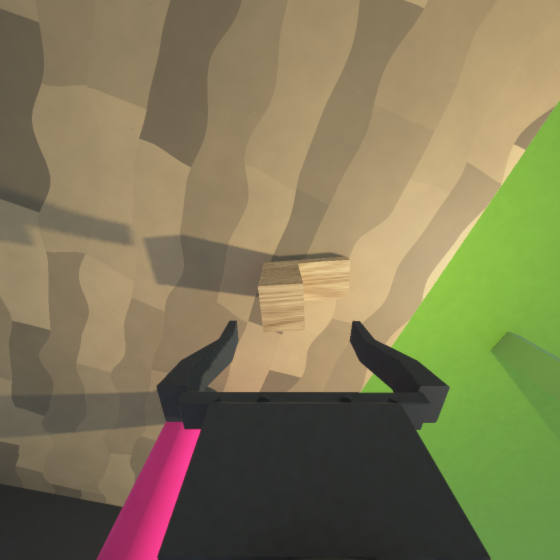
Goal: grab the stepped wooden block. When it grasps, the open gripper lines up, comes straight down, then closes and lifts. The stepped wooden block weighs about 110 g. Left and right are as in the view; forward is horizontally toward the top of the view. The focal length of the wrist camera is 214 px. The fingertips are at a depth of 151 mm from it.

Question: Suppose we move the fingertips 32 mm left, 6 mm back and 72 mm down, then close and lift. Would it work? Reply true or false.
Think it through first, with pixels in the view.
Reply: Open fingertips: (220, 295) and (297, 295)
Their height above the table: 46 mm
Way in: a finger hits the stepped wooden block at (300, 299).
Answer: false
